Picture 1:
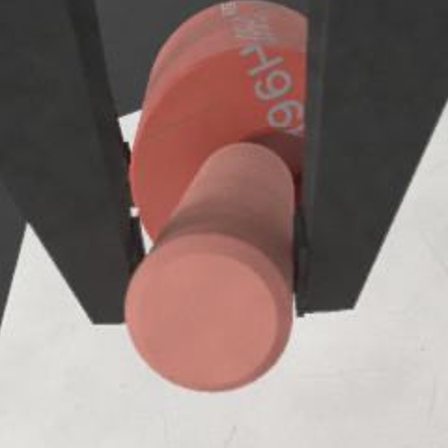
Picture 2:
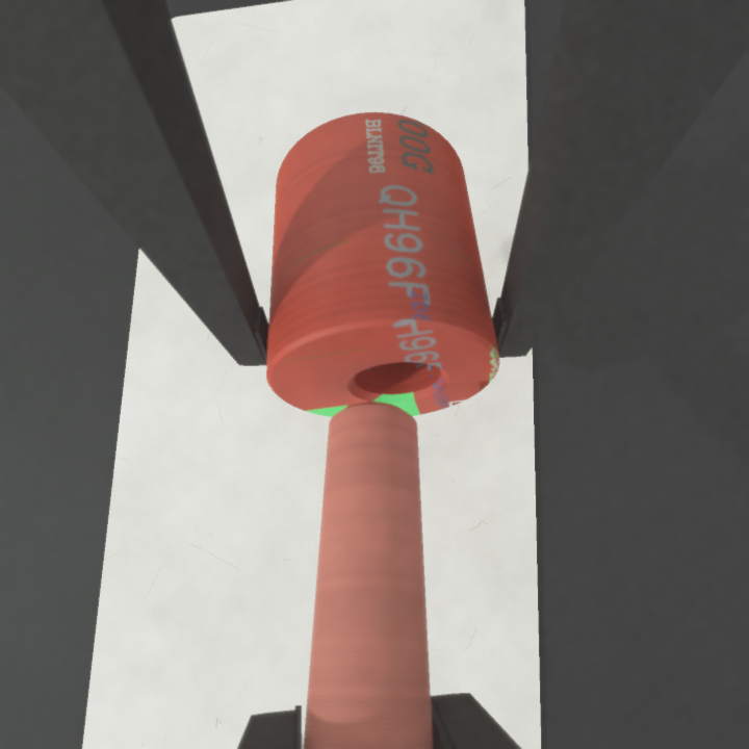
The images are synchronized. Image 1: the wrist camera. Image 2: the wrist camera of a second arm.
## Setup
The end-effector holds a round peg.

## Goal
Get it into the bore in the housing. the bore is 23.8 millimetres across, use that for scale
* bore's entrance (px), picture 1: (276, 183)
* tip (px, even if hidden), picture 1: (244, 191)
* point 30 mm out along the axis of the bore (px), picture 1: (287, 233)
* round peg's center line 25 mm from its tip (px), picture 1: (237, 216)
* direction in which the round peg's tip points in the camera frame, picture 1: [0.08, -0.36, 0.93]
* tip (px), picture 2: (373, 420)
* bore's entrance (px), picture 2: (398, 384)
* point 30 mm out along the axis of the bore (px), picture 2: (407, 496)
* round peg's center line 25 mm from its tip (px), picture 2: (371, 518)
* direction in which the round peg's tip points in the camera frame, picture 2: [0.01, -0.82, 0.58]
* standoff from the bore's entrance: 11 mm
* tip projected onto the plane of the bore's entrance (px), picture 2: (370, 380)
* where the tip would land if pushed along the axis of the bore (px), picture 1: (242, 174)
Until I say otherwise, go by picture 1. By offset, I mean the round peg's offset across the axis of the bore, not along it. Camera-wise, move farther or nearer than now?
Farther
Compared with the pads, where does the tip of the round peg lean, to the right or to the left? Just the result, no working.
right
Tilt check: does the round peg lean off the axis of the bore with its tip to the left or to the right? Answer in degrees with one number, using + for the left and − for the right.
-4
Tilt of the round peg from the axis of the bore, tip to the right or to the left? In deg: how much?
4° right
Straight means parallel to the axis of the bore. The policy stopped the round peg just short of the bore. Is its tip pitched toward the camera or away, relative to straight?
Its tip is pitched away from the camera.
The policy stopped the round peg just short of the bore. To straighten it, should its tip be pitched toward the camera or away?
Its tip should be pitched toward the camera.
